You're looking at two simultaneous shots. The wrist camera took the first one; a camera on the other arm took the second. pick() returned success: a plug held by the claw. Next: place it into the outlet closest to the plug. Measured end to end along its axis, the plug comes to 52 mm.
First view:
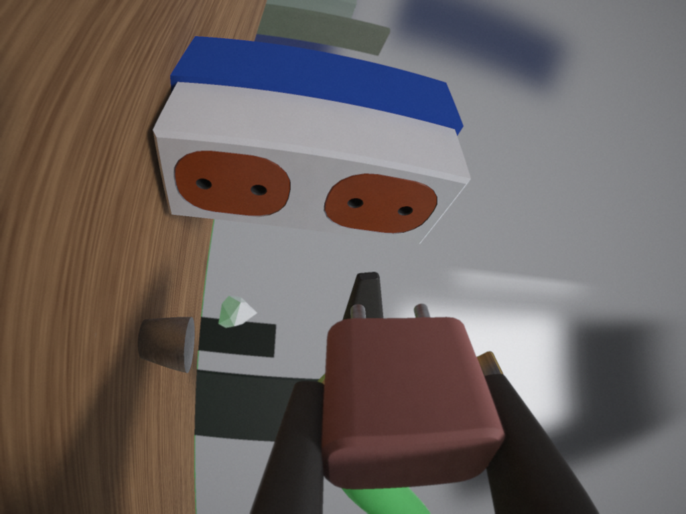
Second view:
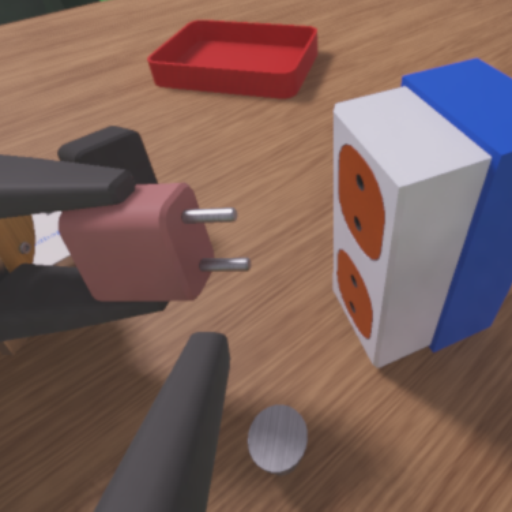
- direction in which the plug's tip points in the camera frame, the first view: [0.00, -0.50, 0.87]
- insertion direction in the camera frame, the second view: [0.92, -0.28, 0.26]

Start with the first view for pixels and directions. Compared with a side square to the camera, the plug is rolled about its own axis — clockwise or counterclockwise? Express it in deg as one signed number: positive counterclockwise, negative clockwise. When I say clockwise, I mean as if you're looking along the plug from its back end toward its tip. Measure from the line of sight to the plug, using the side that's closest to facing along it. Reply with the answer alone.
-12

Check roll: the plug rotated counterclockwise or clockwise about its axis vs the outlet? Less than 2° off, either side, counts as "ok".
counterclockwise

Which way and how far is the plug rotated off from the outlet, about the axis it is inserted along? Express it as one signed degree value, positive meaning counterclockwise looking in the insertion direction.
+14°
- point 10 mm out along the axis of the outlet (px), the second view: x=331, y=213

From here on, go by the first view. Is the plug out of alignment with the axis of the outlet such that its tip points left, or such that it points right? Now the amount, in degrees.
3° left
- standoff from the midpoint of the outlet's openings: 39.3 mm
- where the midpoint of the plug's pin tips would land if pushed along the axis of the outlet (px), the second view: x=356, y=203
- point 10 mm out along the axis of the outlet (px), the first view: x=383, y=230
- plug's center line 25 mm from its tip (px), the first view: x=399, y=370
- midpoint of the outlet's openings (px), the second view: x=358, y=204
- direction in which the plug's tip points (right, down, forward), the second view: [0.98, -0.05, -0.20]
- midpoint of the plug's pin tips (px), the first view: x=389, y=308

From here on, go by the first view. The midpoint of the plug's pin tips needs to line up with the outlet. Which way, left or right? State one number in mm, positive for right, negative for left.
+0.2

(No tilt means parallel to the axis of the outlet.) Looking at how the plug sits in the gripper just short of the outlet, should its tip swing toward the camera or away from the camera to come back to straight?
Its tip should swing 30° toward the camera.

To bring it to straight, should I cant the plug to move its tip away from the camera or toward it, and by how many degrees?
Tip toward the camera, 30°
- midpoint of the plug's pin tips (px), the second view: x=242, y=240
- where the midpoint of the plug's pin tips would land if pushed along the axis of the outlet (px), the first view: x=380, y=204
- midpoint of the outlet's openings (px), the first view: x=381, y=207
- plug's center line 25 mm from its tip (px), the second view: x=168, y=242

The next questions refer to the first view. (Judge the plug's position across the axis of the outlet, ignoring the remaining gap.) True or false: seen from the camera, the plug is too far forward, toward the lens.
True

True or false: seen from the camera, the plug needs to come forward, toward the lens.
False
